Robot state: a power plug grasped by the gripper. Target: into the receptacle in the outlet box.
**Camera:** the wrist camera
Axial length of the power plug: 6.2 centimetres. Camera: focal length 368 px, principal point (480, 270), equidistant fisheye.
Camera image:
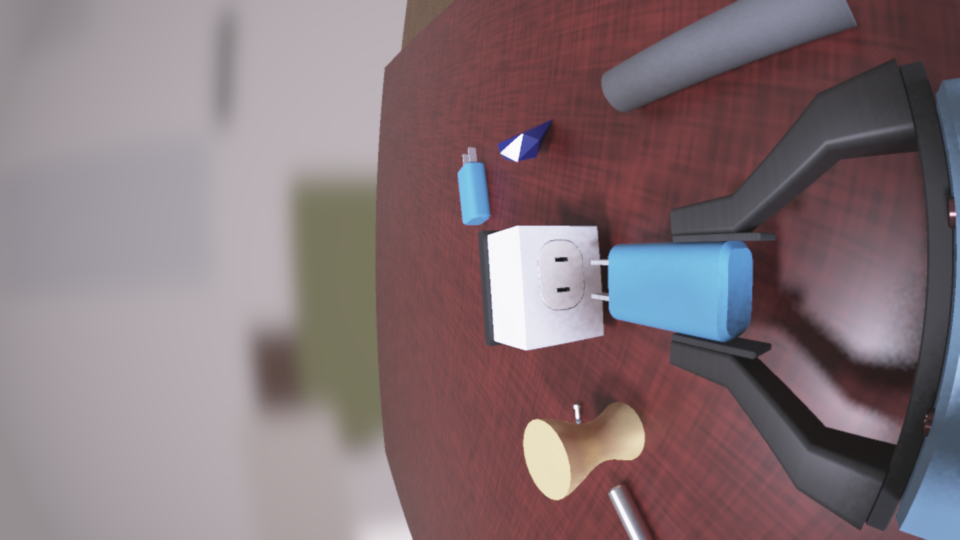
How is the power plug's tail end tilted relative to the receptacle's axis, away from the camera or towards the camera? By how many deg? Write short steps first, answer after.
If it were straight, the power plug would be seen about 41° from end-on
It's seen about 39° from end-on
Its tail end leans 41 - 39 = 2° towards the camera, so its leading end points away from the camera
Answer: Towards, 2°
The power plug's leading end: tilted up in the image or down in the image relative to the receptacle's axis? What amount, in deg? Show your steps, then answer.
Leading end at (597, 278)
50 mm back along its center line: (705, 288)
If it were straight, that would be at (709, 273)
The difference has a component of 14.1 px down in the image
At about 3.61 px/mm, that's 14.1 / 3.61 = 3.9 mm
Its tail end leans asin(3.9 / 50) = 4° that way, so its leading end points up in the image
Answer: Up, 4°
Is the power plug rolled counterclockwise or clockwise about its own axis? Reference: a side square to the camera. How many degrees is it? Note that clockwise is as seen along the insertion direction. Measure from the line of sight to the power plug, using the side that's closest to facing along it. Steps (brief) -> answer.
Across its leading end, its midline runs from (596, 259) to (597, 297)
Square to the camera, that would run from (598, 259) to (595, 297)
So it's rolled about 8° counterclockwise
Answer: Counterclockwise, 8°
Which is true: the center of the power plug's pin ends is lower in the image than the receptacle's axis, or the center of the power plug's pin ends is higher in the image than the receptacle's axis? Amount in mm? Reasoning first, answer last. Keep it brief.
Leading end at (597, 278), receptacle at (562, 274)
Gap along the axis ≈ 19.2 mm
Pushed straight in, it lands at (567, 279)
Its miss has a component of 5.4 px down in the image
Scale that way ≈ 2.38 px/mm
Offset = 5.4 / 2.38 = 2.3 mm
Answer: Lower, 2.3 mm
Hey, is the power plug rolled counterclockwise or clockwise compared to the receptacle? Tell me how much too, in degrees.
0°
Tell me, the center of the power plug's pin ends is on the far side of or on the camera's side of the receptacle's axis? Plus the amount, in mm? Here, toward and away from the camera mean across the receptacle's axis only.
Far side, 2.6 mm
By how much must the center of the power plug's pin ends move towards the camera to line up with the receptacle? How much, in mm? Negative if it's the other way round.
2.6
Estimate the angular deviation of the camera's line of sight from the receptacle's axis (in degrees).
36°
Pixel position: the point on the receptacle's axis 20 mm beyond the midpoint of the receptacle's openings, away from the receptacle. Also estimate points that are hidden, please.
(593, 272)
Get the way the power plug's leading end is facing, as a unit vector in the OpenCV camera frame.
[-0.35, -0.04, 0.94]
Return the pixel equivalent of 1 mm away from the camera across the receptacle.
1.9
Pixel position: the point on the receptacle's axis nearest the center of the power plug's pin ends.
(591, 272)
